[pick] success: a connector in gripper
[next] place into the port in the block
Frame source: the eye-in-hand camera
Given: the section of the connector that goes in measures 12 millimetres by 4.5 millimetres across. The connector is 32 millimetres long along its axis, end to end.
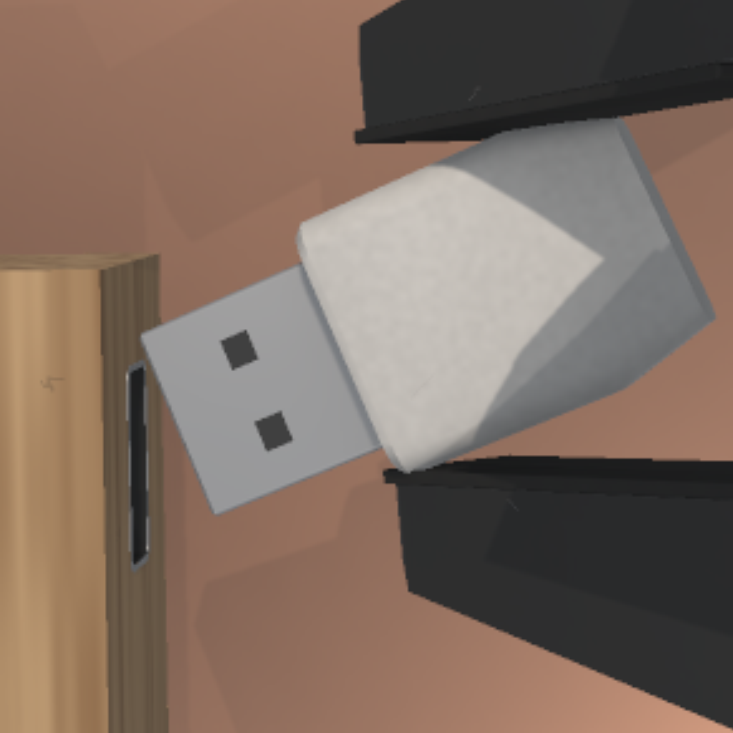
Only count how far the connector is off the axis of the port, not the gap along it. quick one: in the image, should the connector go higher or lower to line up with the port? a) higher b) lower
b

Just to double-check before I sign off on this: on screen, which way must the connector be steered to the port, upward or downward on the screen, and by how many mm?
Downward, 2.7 mm

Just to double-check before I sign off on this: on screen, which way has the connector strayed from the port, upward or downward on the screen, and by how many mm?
Upward, 2.7 mm

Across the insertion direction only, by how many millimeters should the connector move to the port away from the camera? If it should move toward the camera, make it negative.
+7.6 mm

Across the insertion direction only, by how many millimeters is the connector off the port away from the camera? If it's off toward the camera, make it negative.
-7.6 mm

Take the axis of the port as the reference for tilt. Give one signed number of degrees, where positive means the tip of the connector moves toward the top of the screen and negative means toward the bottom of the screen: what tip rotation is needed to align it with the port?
23

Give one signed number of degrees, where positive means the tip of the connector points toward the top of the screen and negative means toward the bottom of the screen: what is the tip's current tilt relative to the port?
-23

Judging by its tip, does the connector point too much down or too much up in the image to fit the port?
down

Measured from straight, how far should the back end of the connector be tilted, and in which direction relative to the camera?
9°, away from the camera
